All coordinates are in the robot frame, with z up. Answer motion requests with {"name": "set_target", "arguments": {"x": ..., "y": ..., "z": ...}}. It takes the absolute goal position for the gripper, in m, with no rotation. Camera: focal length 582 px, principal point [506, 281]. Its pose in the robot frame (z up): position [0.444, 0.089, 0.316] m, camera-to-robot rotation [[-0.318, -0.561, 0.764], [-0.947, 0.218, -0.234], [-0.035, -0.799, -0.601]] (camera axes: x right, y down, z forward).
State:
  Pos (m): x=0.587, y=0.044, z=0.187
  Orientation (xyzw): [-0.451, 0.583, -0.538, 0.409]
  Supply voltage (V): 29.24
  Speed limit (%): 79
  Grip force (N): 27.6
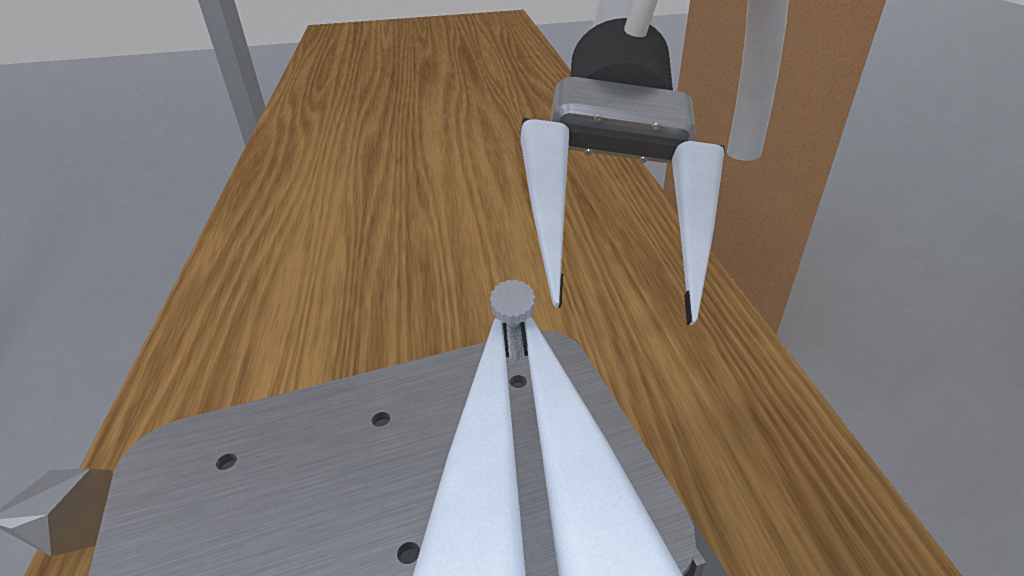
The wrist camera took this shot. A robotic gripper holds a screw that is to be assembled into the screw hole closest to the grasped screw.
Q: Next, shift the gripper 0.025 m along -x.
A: {"name": "set_target", "arguments": {"x": 0.562, "y": 0.044, "z": 0.187}}
